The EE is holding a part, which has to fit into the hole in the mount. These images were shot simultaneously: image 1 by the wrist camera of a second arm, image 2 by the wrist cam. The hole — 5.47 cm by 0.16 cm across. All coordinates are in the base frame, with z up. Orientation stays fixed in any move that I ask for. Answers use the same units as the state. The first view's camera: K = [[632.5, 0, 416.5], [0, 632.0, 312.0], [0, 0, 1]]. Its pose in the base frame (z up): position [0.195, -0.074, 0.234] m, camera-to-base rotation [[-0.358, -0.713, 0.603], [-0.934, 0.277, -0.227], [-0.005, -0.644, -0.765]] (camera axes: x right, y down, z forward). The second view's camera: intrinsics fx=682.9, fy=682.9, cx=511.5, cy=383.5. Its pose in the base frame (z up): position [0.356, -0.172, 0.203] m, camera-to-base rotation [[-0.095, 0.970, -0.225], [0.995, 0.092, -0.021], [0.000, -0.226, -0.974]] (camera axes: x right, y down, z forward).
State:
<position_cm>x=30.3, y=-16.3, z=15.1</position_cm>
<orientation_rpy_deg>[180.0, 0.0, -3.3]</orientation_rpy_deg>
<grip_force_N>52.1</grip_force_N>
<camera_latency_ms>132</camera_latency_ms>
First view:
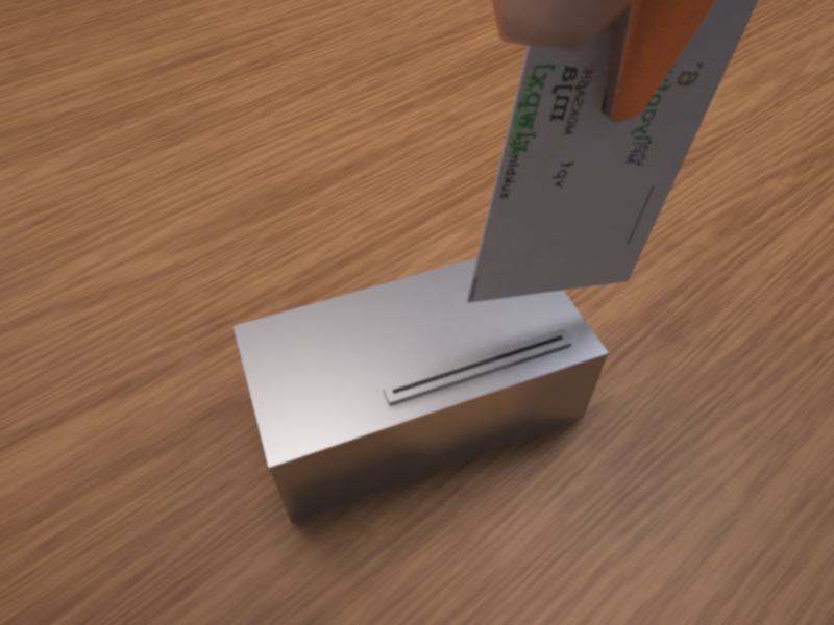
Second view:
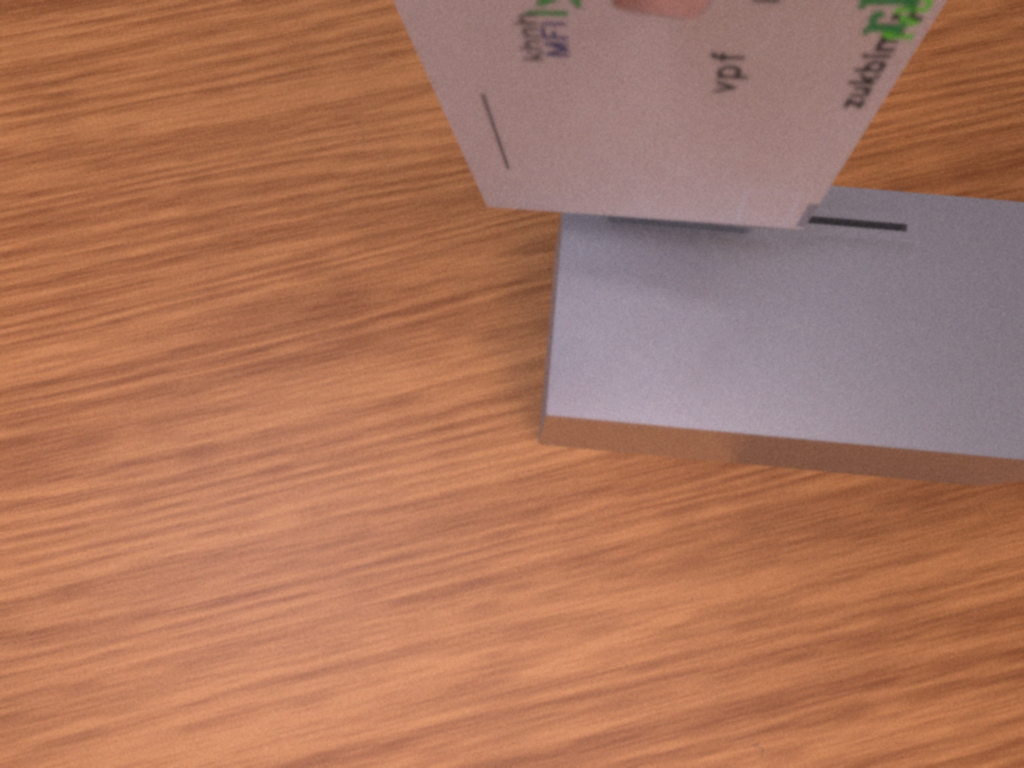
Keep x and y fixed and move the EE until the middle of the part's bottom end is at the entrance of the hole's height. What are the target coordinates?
x=30.3, y=-16.3, z=13.9

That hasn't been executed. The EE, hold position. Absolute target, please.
x=30.3, y=-16.3, z=15.1
